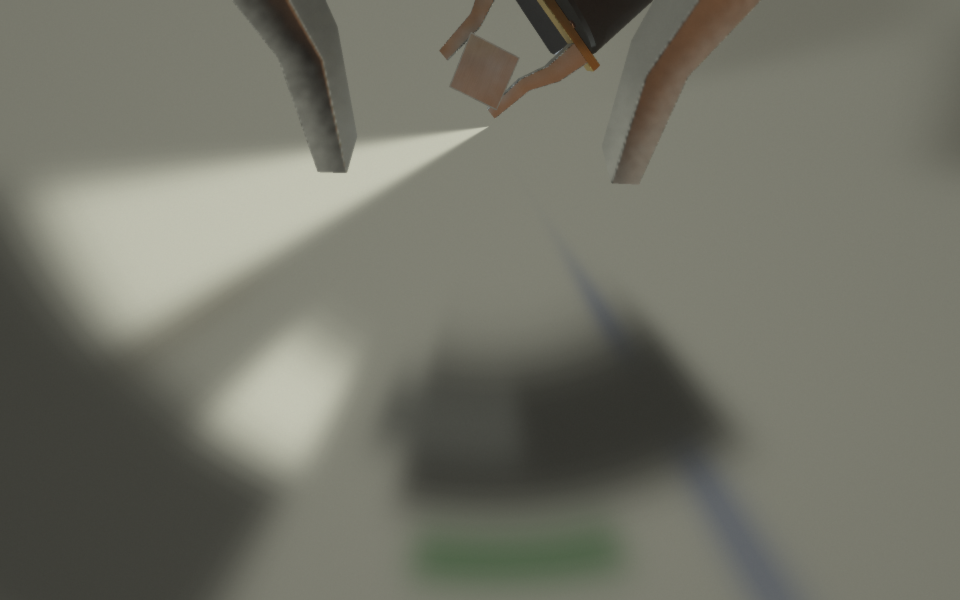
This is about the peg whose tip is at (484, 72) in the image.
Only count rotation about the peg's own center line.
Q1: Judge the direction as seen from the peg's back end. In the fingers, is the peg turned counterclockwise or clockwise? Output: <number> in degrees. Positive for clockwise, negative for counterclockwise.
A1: 24
